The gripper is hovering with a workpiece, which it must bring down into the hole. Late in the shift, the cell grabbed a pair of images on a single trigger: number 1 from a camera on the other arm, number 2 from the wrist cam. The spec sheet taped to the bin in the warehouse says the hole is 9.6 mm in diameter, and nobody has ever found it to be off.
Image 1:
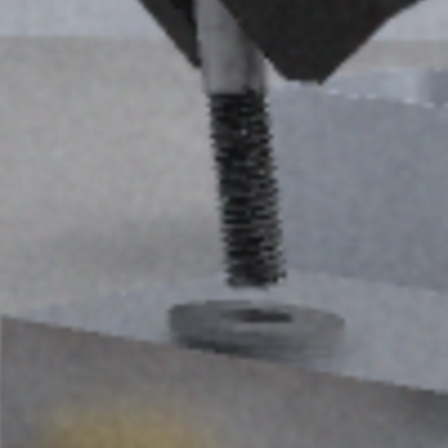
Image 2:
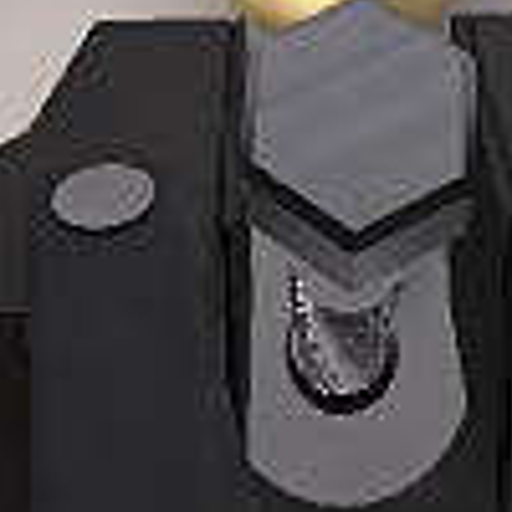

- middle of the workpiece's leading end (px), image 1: (257, 283)
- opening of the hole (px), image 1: (257, 316)
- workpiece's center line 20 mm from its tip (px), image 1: (239, 122)
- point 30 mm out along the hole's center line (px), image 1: (267, 73)
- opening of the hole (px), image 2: (341, 349)
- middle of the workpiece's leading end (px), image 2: (340, 341)
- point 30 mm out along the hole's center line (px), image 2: (329, 305)
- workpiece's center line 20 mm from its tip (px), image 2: (346, 268)
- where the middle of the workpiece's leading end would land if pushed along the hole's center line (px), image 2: (341, 346)
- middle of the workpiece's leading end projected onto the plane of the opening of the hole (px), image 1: (256, 316)
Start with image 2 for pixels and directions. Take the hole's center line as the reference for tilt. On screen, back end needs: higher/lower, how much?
Lower, 7.9°
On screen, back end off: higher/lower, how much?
Higher, 7.9°
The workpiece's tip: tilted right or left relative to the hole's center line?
left
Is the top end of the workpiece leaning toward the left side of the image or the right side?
Right side
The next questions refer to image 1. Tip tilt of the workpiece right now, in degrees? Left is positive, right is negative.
-8.3°
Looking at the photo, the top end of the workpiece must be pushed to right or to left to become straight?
right
